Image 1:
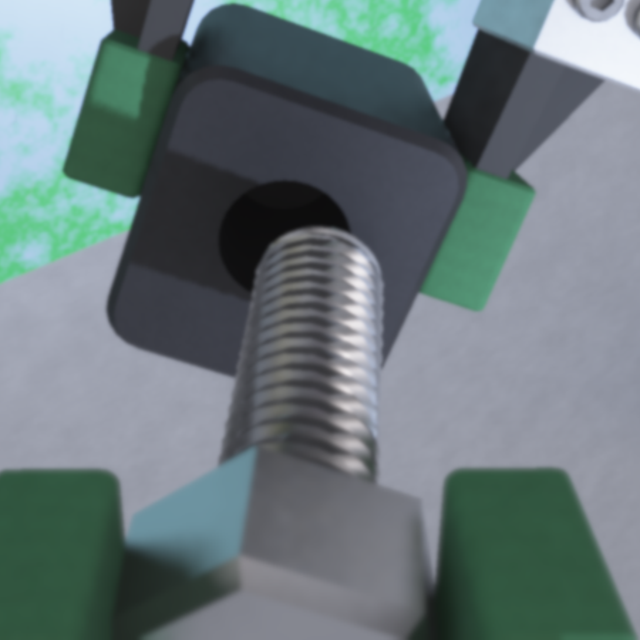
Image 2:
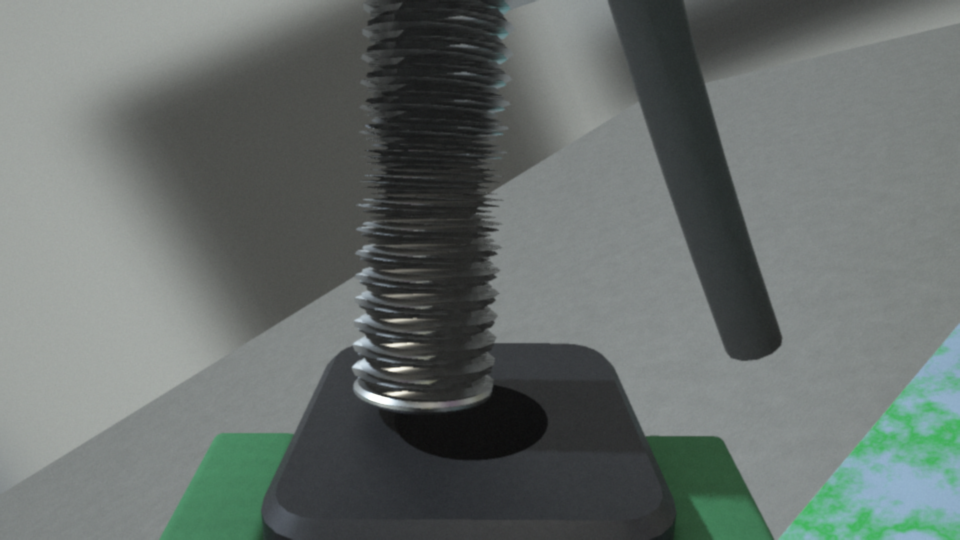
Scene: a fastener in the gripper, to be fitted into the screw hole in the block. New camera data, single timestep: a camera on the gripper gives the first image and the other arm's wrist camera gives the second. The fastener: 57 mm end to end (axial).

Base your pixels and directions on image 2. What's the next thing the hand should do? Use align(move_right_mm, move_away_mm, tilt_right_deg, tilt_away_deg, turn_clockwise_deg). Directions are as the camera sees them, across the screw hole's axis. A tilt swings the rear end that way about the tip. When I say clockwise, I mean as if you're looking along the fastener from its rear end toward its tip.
align(5.3, -2.2, -3, -10, 0)
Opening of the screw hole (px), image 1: (284, 242)
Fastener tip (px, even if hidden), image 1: (320, 276)
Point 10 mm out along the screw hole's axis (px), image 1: (285, 278)
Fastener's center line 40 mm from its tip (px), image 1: (292, 524)
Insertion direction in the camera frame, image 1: [0.00, -0.43, 0.90]
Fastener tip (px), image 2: (423, 392)
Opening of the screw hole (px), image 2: (471, 417)
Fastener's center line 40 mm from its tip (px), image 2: (439, 21)
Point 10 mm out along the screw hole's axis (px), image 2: (472, 333)
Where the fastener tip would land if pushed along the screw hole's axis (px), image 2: (423, 408)
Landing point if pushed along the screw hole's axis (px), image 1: (319, 269)
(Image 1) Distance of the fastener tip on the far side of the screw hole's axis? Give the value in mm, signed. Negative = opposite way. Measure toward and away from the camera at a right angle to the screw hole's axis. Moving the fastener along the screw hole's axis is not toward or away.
4.0
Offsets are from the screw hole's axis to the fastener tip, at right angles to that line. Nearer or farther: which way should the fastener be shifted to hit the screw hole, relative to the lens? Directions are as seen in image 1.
Nearer
